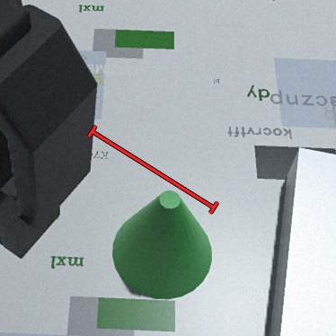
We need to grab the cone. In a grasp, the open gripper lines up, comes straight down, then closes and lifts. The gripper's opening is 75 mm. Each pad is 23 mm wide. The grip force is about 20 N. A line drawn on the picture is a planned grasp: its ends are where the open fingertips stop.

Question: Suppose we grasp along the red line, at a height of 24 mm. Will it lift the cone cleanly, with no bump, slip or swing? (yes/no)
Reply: no
